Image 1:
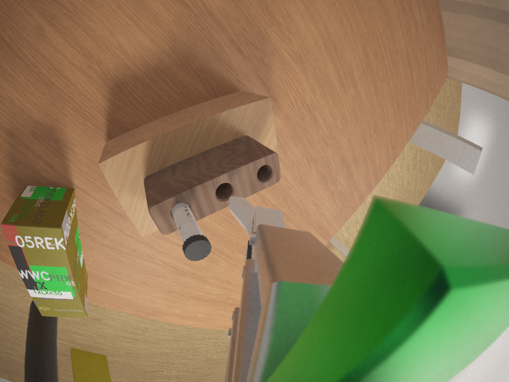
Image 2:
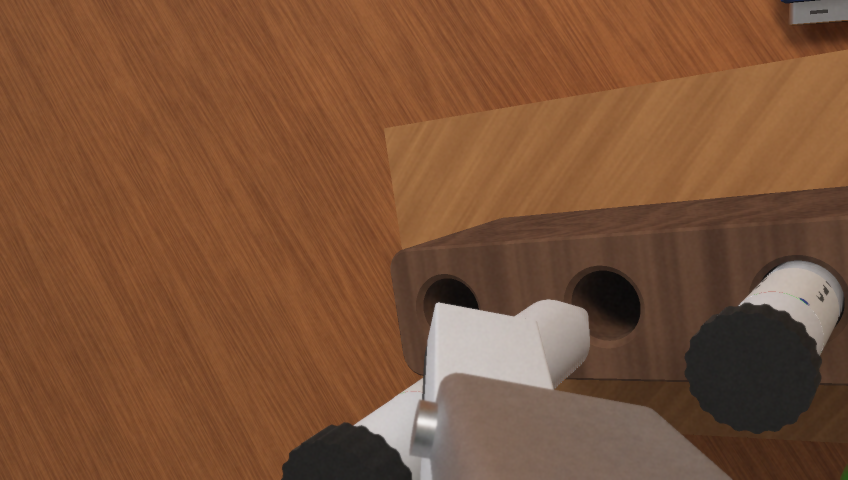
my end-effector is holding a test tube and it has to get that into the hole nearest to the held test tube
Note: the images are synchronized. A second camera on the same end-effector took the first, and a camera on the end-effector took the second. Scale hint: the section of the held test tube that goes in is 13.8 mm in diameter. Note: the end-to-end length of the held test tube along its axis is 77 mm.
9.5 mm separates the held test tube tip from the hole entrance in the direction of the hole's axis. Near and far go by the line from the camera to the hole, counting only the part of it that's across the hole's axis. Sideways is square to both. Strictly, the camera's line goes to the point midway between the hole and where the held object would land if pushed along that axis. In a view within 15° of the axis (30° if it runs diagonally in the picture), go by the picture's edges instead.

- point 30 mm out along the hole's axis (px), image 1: (242, 213)
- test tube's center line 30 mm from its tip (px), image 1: (250, 219)
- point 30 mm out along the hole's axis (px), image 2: (541, 347)
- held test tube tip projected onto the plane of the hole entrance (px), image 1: (226, 191)
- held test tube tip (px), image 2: (579, 315)
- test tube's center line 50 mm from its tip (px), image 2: (448, 419)
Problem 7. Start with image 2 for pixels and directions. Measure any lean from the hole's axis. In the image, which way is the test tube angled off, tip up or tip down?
Tip up
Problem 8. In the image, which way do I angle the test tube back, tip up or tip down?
Tip down
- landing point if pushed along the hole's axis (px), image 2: (597, 304)
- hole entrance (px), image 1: (225, 191)
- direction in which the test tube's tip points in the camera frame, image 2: [0.53, -0.23, 0.82]
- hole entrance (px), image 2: (603, 307)
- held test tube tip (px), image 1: (231, 198)
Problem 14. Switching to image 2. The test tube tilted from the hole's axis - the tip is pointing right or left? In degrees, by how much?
right, 0.2 deg
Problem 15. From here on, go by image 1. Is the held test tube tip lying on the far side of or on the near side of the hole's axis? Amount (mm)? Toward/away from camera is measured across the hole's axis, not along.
far side, 0.9 mm
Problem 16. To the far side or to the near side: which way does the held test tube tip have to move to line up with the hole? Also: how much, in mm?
near side, 0.9 mm
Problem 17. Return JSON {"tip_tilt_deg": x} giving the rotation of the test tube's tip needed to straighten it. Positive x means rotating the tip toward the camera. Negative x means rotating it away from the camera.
{"tip_tilt_deg": 3.0}
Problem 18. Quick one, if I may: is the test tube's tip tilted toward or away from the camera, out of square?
Away
